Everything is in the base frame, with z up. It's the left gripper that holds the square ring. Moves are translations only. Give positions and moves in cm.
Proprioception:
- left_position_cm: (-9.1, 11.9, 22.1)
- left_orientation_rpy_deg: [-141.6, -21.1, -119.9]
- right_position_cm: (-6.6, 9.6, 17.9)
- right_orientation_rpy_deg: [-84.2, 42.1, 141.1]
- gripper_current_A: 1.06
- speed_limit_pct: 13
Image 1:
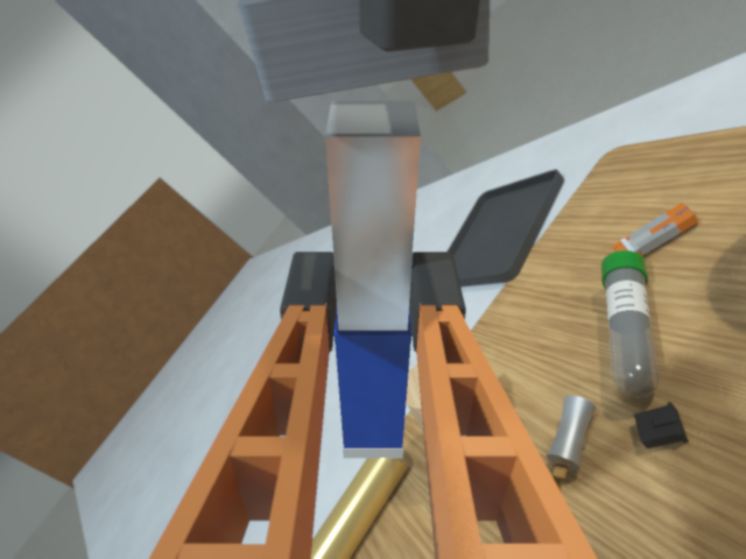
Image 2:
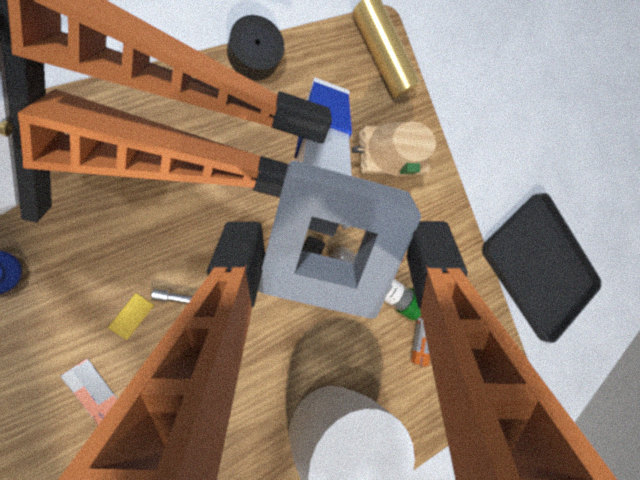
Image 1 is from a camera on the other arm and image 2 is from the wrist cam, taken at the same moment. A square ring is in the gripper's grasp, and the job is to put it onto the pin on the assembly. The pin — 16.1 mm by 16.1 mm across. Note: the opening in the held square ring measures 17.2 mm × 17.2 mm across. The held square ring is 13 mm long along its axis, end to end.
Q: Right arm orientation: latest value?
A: [-84.2, 42.1, 141.1]
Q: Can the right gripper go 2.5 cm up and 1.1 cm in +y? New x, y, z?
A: (-6.6, 10.7, 20.4)
